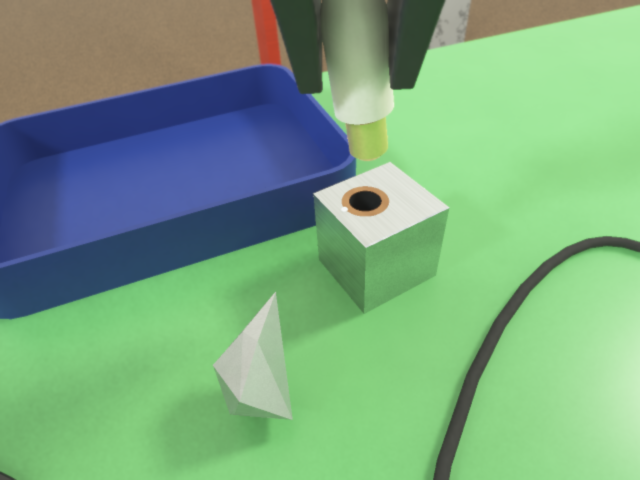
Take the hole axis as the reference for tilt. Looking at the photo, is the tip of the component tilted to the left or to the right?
To the right.
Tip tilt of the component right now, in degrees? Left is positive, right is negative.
-7°
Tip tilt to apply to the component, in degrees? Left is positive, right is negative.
+7°
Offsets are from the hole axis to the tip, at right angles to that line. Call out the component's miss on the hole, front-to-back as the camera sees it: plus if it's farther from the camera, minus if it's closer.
-8 mm
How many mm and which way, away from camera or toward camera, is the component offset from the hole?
8 mm toward the camera.
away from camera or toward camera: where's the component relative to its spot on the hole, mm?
toward camera, 8 mm
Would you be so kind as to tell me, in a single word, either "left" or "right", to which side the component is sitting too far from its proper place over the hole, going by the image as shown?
right
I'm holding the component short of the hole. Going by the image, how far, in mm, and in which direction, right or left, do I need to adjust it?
1 mm, left
